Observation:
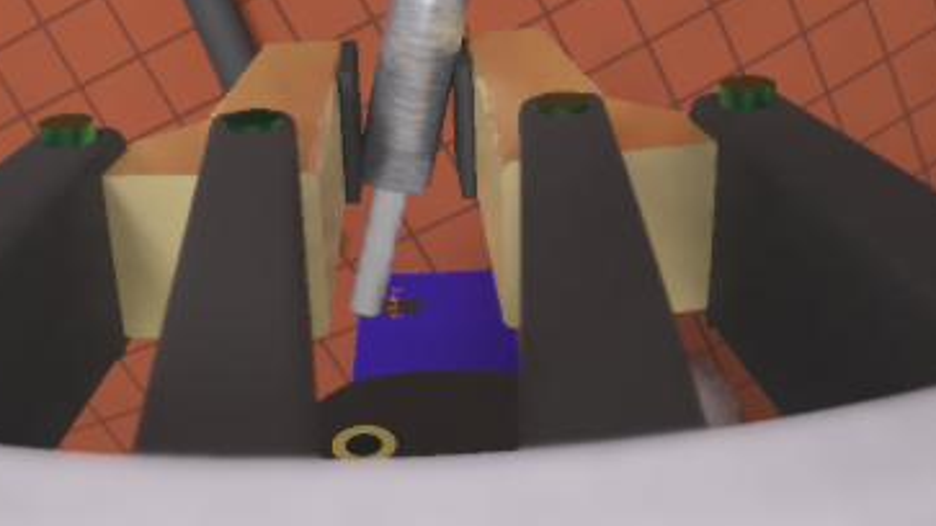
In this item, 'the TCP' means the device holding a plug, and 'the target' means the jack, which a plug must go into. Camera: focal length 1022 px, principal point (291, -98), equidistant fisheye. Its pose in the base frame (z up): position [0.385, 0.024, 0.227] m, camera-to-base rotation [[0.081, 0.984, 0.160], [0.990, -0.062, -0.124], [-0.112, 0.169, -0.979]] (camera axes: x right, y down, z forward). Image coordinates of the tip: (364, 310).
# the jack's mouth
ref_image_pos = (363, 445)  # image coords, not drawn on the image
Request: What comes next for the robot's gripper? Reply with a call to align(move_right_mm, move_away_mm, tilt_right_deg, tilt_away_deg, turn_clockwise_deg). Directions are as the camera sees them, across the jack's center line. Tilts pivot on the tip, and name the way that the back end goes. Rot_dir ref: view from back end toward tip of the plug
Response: align(-1.1, -0.1, -13, 1, 0)
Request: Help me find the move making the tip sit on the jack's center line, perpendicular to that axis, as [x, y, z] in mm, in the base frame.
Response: [0.0, -1.1, 0.2]
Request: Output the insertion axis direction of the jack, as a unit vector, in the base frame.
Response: [1.00, 0.00, 0.00]
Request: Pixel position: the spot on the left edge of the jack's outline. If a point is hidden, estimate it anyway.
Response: (345, 446)
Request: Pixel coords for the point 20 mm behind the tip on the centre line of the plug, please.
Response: (396, 160)
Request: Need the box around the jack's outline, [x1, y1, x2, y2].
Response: [345, 433, 382, 456]
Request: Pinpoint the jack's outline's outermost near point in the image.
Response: (364, 456)
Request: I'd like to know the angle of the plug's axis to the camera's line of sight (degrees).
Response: 58
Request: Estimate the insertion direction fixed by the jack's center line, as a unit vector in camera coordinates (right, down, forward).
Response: [0.08, 0.98, 0.16]
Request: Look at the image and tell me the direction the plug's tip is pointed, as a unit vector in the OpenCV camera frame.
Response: [-0.15, 0.97, 0.18]
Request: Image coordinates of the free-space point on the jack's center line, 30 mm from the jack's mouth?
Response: (350, 245)
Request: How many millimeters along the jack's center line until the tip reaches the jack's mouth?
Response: 20.9 mm
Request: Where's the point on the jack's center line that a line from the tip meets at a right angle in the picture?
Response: (355, 311)
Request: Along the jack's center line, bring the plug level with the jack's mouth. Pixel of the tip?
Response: (372, 443)
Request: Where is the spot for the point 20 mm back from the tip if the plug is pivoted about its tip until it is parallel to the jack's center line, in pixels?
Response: (354, 157)
